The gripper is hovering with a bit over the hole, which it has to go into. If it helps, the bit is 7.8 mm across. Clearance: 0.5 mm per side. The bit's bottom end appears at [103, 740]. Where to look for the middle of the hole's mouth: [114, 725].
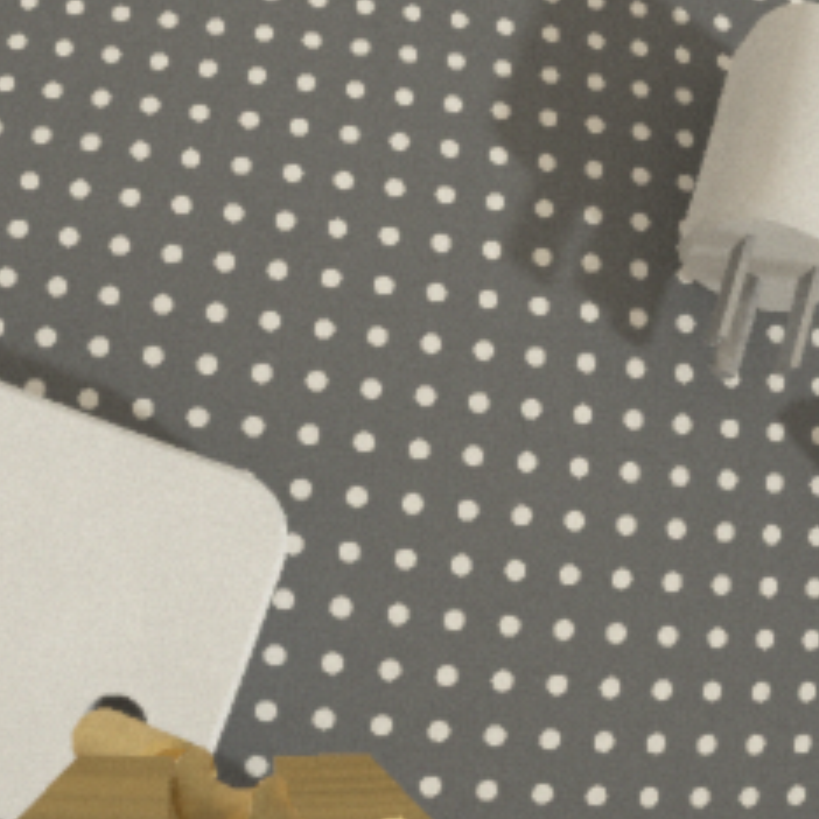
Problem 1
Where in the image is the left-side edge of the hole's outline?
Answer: [82, 723]
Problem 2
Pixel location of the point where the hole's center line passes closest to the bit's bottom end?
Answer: [95, 740]
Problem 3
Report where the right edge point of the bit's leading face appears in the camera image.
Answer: [130, 740]
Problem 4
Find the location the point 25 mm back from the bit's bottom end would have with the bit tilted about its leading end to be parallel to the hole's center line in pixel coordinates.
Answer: [76, 763]
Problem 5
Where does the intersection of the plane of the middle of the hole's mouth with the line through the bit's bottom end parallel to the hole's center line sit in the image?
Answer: [122, 725]
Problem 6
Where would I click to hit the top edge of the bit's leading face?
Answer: [104, 714]
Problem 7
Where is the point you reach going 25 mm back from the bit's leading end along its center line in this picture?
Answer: [151, 768]
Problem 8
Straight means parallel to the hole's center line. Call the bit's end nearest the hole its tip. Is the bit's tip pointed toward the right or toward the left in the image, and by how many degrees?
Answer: Toward the left, 16°
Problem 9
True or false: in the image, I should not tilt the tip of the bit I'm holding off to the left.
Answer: True
